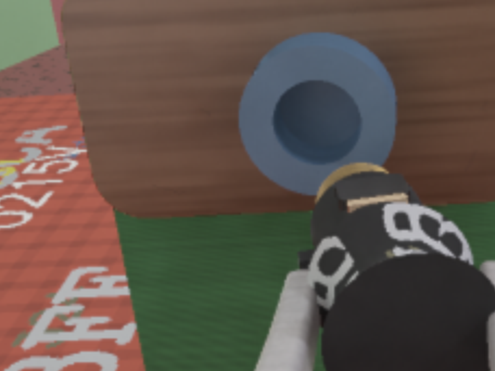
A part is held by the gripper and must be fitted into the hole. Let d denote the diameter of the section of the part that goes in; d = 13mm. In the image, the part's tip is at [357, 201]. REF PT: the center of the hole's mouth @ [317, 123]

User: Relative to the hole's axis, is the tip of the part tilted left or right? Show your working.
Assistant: Tip at [357, 201]
30 mm back along its center line: [397, 296]
If it were straight, that would be at [345, 298]
The difference has a component of 51.0 px right
At about 8.16 px/mm, that's 51.0 / 8.16 = 6.2 mm
Its rear end leans asin(6.2 / 30) = 12° that way, so its tip points left
=> Left
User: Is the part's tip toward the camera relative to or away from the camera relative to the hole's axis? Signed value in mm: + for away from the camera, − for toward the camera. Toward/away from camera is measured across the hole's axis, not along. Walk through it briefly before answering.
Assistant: Tip at [357, 201], hole at [317, 123]
Gap along the axis ≈ 9.0 mm
Pushed straight in, it lands at [360, 179]
Its miss has a component of 46.4 px away from the camera
Scale that way ≈ 5.95 px/mm
Offset = 46.4 / 5.95 = 7.8 mm
=> 7.8
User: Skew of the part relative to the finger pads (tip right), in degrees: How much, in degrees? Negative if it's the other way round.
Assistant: -12
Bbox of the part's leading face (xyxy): [317, 163, 397, 238]
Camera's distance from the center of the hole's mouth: 14.8 cm
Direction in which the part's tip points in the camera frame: [-0.18, -0.41, 0.89]
